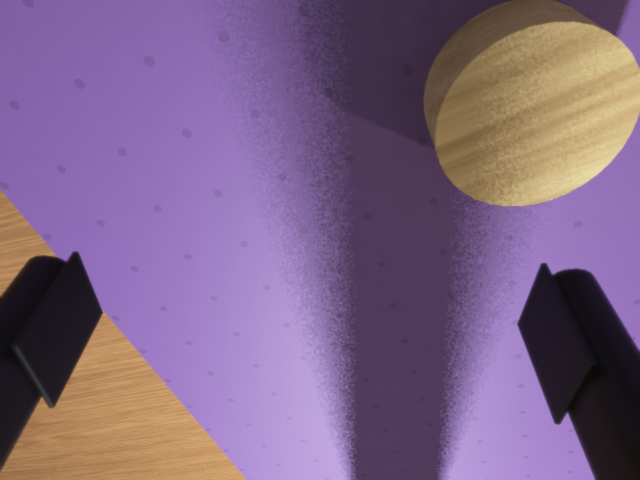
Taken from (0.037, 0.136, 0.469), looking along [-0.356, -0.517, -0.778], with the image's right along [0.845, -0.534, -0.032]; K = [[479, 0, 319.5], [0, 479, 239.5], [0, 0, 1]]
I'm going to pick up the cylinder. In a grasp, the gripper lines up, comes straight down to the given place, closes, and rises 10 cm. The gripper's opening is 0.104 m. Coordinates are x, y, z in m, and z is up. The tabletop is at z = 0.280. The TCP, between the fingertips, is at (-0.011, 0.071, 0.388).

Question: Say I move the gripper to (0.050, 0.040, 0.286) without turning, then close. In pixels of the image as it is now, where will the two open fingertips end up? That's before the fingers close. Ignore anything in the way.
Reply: (360, 94) and (628, 99)

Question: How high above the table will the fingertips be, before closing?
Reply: 0.006 m

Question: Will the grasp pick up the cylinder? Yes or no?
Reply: Yes
